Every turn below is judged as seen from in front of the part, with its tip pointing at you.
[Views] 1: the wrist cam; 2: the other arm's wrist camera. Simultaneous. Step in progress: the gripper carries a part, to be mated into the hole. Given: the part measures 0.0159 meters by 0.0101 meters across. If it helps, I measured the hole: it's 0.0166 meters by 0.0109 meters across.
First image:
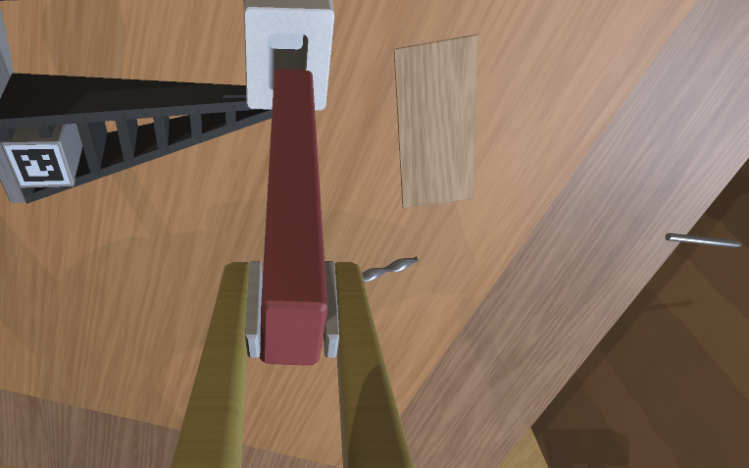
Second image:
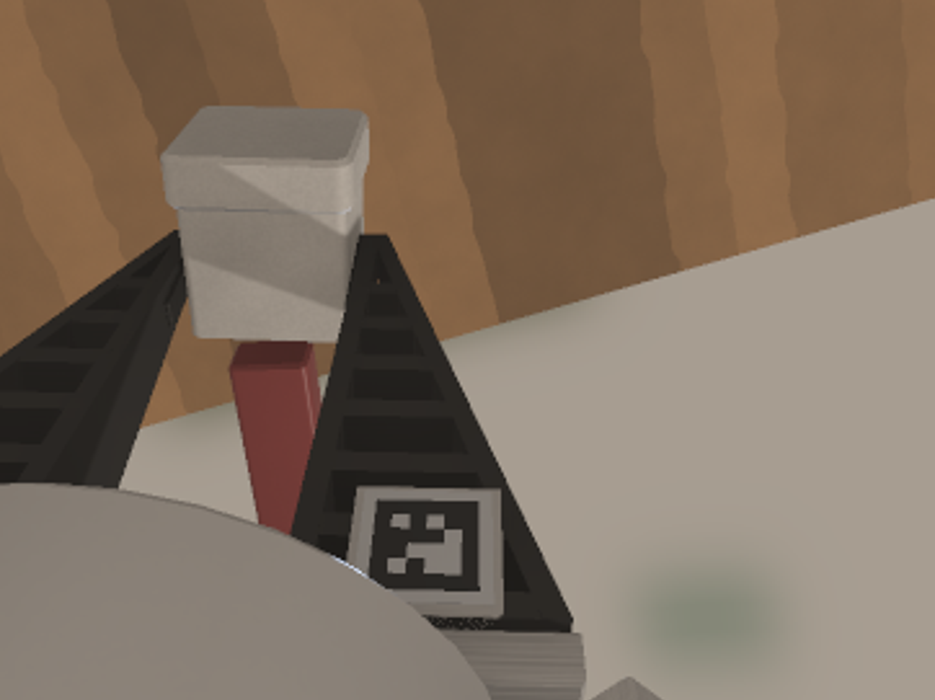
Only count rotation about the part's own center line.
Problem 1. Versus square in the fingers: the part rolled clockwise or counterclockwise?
Counterclockwise
